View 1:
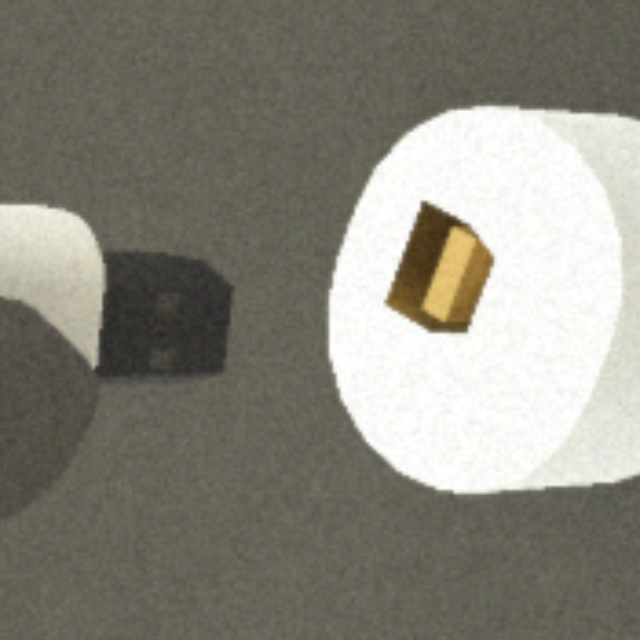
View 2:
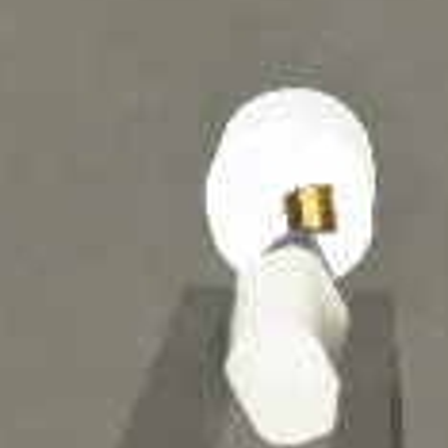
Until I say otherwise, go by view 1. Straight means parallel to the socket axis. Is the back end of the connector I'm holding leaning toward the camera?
No.
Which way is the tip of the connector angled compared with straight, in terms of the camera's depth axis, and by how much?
Toward the camera, 3.2°
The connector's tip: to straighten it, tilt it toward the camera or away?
Away, by 3.2°.
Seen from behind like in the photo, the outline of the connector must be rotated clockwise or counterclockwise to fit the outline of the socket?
clockwise
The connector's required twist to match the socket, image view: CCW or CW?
CW
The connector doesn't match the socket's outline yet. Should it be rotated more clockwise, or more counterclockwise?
It should be rotated more clockwise.
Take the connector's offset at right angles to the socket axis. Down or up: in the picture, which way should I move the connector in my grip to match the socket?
up
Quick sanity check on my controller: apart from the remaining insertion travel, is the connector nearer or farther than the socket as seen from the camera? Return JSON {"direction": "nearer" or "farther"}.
{"direction": "farther"}
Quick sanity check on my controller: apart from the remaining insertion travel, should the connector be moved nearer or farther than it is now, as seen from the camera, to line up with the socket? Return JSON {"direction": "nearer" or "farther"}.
{"direction": "nearer"}
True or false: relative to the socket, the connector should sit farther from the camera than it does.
False
